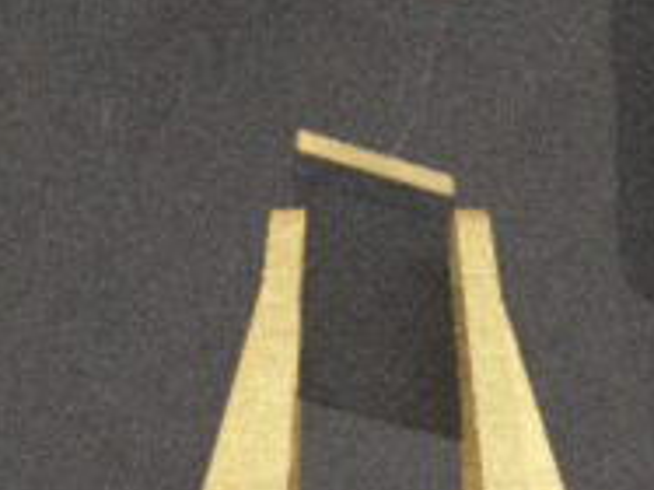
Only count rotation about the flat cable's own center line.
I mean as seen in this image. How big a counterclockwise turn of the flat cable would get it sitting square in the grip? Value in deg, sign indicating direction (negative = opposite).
21.9
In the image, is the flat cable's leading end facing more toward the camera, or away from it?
Away
